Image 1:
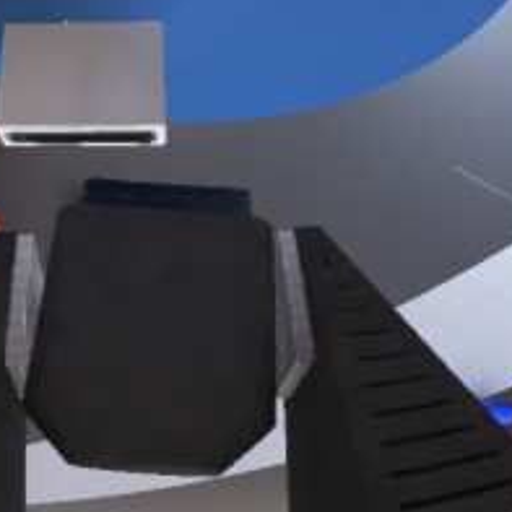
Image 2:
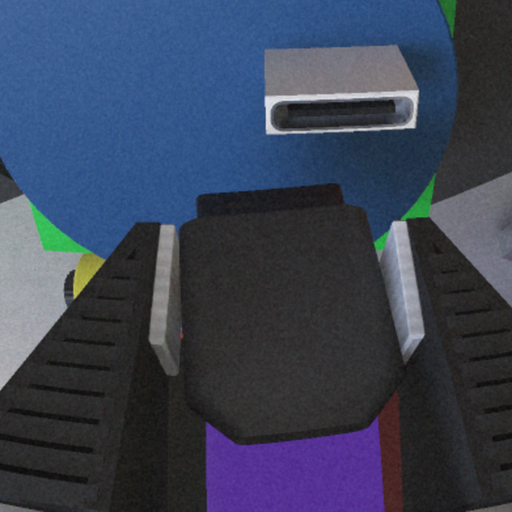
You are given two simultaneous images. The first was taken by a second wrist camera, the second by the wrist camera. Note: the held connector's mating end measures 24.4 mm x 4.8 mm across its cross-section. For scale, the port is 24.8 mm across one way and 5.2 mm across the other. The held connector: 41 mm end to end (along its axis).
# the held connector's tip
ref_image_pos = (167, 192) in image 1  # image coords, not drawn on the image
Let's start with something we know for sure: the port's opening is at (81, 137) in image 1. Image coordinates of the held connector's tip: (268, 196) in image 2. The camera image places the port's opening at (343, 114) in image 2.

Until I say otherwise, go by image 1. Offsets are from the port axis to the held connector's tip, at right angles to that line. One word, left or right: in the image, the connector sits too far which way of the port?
right
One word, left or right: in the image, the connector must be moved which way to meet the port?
left
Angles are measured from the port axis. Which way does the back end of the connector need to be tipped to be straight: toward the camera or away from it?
The back end needs to be tipped away from the camera.
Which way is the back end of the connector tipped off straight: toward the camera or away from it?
The back end is tipped toward the camera.
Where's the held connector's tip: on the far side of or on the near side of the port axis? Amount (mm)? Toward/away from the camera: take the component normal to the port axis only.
Near side, 8.8 mm
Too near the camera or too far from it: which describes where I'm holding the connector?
Too near the camera.
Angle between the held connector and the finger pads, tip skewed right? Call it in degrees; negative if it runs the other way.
+6
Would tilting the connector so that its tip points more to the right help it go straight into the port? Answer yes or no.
no
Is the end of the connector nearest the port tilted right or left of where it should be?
right
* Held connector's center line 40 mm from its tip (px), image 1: (144, 462)
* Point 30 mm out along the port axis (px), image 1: (77, 318)
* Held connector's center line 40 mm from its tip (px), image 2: (302, 429)
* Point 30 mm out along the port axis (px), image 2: (368, 225)
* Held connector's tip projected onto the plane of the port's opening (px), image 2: (267, 155)
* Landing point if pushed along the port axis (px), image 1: (165, 116)
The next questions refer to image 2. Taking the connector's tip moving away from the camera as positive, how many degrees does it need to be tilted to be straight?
17°
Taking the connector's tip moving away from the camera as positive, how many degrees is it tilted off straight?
-17°
